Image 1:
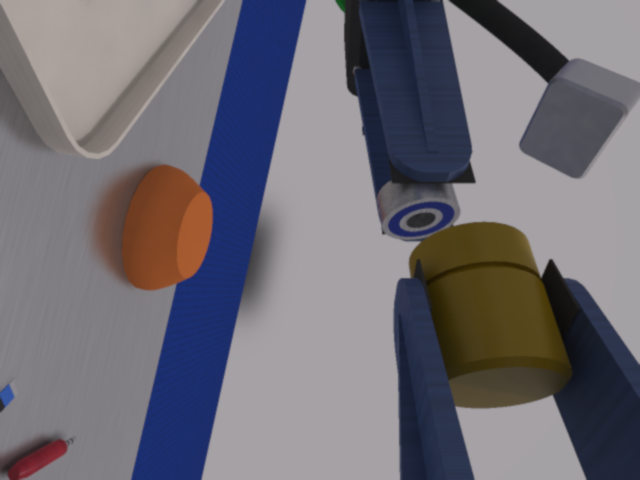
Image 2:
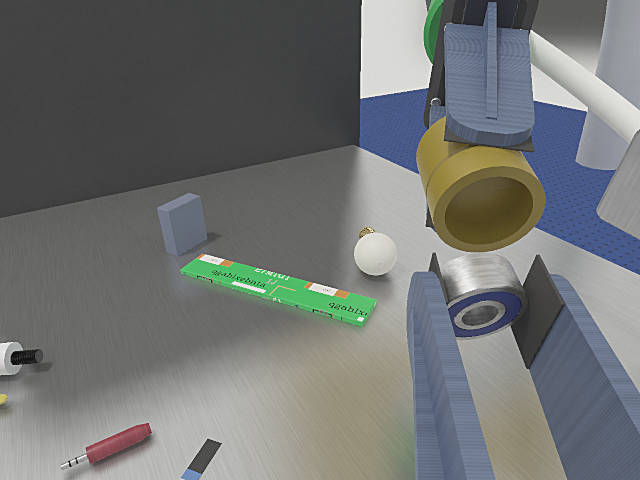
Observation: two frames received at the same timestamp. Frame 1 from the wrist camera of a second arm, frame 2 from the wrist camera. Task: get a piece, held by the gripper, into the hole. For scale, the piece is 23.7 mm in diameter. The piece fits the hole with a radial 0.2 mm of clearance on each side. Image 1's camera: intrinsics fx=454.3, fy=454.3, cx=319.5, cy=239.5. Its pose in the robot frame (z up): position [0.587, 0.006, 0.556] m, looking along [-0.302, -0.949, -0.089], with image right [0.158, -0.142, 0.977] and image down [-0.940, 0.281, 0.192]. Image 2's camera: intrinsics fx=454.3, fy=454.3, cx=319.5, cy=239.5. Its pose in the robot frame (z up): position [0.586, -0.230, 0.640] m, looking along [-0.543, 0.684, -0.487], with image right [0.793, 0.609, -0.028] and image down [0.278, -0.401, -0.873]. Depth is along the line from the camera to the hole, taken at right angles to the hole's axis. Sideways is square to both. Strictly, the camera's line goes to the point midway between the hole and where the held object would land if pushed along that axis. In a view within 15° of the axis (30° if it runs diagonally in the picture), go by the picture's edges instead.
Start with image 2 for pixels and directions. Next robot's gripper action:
Swing the piece's rear end 3 deg left and 9 deg towards the camera, pivoting on its leading end. Shift the piece 11.4 mm right and 3.1 mm towards the camera. Then push it straight in.

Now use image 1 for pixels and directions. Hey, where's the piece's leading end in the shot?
(421, 220)

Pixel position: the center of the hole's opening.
(467, 257)

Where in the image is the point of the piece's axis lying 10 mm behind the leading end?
(414, 193)

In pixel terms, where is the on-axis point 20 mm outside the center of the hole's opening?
(454, 200)

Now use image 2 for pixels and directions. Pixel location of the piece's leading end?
(466, 282)

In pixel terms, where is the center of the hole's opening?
(488, 212)

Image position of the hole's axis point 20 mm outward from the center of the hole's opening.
(509, 262)

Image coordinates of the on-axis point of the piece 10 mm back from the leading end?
(479, 315)

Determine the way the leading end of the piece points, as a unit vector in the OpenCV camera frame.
[-0.11, -0.73, 0.67]

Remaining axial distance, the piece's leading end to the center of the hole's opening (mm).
19.6 mm

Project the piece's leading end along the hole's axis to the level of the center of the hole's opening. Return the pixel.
(451, 233)

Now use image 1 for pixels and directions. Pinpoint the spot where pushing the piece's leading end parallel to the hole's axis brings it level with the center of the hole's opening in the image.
(430, 275)

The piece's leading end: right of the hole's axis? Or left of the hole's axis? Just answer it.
Left

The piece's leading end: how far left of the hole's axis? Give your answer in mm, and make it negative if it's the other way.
10.4
